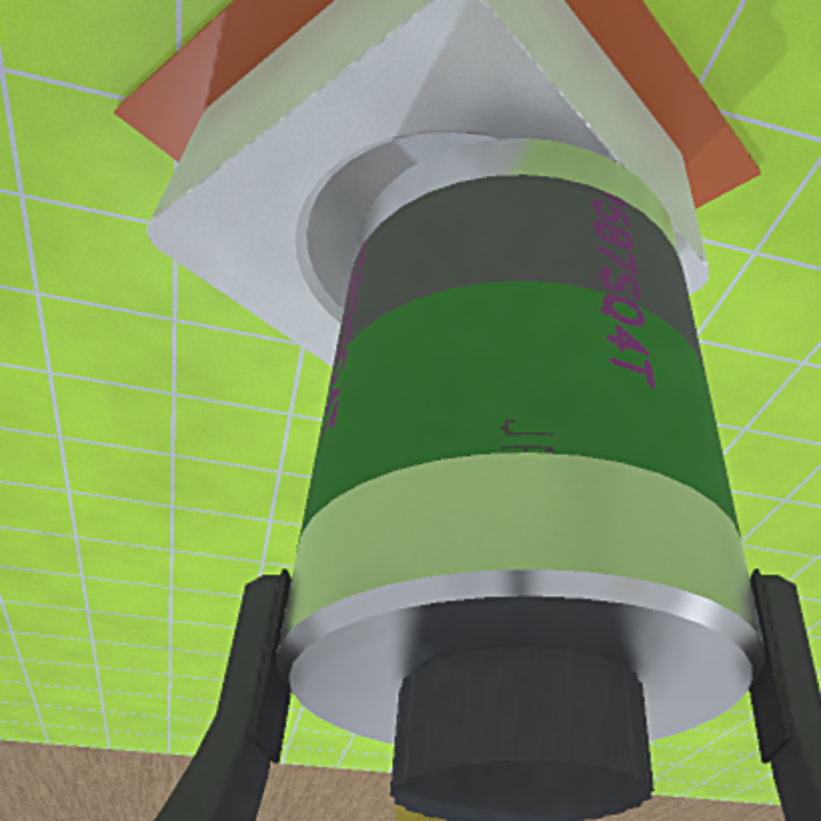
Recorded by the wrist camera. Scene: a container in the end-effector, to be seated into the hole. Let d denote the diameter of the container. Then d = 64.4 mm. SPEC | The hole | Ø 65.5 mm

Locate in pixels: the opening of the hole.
[456, 263]
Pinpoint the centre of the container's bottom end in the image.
[517, 263]
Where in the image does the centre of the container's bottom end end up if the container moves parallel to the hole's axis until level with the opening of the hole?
[517, 235]
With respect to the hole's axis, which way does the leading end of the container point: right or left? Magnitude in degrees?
Left, 1 degree
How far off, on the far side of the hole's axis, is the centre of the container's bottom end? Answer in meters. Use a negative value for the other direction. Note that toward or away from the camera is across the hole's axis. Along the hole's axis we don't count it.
-0.0090
